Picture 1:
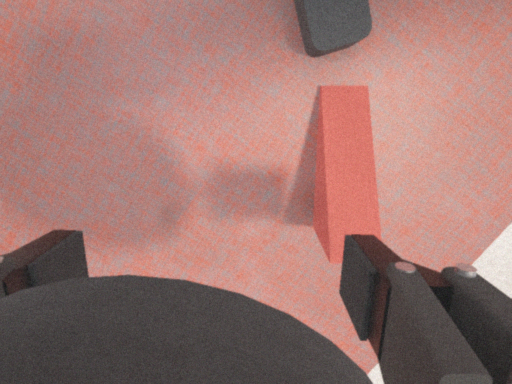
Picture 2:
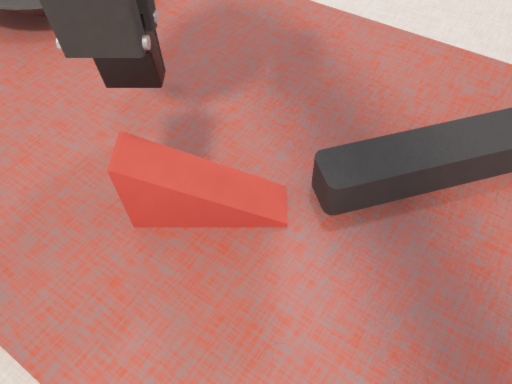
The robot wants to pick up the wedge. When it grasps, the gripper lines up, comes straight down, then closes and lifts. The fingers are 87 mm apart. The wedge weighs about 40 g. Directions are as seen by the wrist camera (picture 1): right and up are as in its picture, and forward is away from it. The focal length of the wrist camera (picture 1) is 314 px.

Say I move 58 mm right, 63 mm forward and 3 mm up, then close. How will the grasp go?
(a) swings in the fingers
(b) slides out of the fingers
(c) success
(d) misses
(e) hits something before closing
c

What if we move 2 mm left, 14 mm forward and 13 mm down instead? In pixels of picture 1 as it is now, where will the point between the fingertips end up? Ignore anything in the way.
(213, 287)

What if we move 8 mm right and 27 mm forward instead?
(241, 248)
